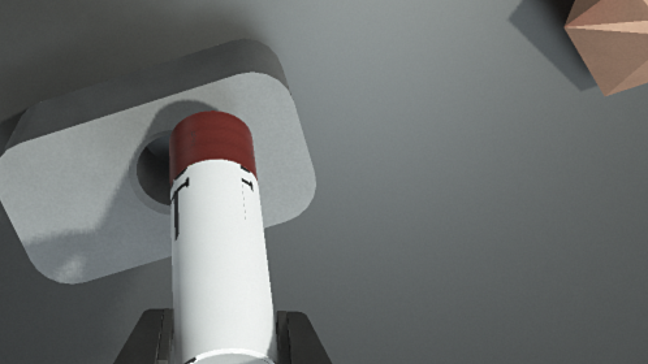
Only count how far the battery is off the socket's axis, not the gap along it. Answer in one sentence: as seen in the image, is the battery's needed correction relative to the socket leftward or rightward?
Its needed correction is leftward.
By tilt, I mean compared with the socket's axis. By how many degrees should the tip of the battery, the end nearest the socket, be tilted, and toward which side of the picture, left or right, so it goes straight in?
2° to the right
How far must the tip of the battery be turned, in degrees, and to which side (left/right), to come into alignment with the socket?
2 degrees, right
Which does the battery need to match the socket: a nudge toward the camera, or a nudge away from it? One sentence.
It needs a nudge away from the camera.
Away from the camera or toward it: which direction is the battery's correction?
Away from the camera.
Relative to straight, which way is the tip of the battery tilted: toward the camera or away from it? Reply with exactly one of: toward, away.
toward
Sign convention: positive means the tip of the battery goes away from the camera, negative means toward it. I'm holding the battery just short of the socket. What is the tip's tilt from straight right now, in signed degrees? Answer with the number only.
-21
